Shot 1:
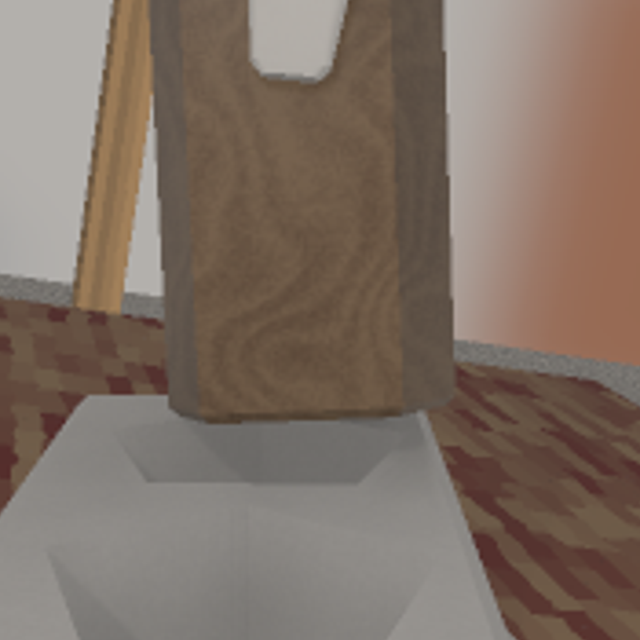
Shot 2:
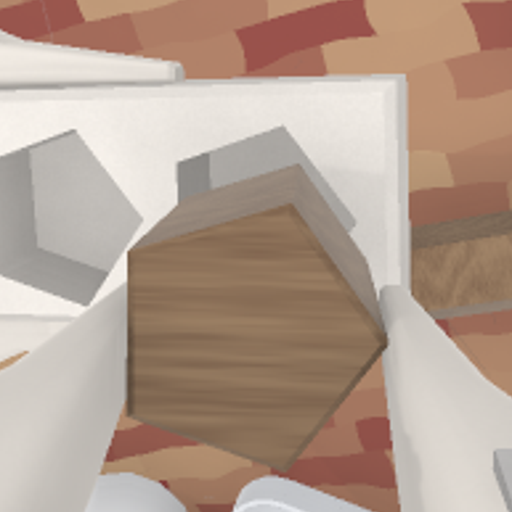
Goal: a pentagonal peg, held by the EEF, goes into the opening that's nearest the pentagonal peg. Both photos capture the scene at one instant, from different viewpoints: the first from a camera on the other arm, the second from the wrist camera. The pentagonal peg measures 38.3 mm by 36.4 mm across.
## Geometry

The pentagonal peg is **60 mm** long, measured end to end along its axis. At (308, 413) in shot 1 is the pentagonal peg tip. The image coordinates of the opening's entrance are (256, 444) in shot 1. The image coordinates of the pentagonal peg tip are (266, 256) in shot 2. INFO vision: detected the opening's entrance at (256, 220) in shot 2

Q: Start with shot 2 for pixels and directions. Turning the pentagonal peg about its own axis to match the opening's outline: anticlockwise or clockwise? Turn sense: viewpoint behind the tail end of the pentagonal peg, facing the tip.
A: anticlockwise
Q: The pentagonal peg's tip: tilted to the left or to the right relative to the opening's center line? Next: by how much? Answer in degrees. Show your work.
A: Tip at (266, 256)
50 mm back along its center line: (248, 321)
If it were straight, that would be at (187, 339)
The difference has a component of 59.9 px to the right
At about 6.48 px/mm, that's 59.9 / 6.48 = 9.2 mm
Its tail end leans asin(9.2 / 50) = 11° that way, so its tip points to the left
=> 11° left
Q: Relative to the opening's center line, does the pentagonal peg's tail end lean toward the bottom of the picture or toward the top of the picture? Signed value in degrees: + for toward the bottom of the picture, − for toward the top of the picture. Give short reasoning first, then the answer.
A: Tip at (266, 256)
50 mm back along its center line: (248, 321)
If it were straight, that would be at (187, 339)
The difference has a component of 20.6 px toward the top of the picture
At about 6.41 px/mm, that's 20.6 / 6.41 = 3.2 mm
Its tail end leans asin(3.2 / 50) = 4° that way, so its tip points toward the bottom of the picture
=> -4
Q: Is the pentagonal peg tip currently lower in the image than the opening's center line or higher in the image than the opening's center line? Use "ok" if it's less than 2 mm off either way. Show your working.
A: Tip at (266, 256), opening at (256, 220)
Gap along the axis ≈ 3.6 mm
Pushed straight in, it lands at (270, 251)
Its miss has a component of 30.4 px toward the bottom of the picture
Scale that way ≈ 4.74 px/mm
Offset = 30.4 / 4.74 = 6.4 mm
=> lower
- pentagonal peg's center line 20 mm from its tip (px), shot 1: (302, 256)
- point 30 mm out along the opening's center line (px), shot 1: (258, 206)
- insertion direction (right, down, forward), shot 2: [0.23, -0.16, 0.96]
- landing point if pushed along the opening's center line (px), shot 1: (308, 440)
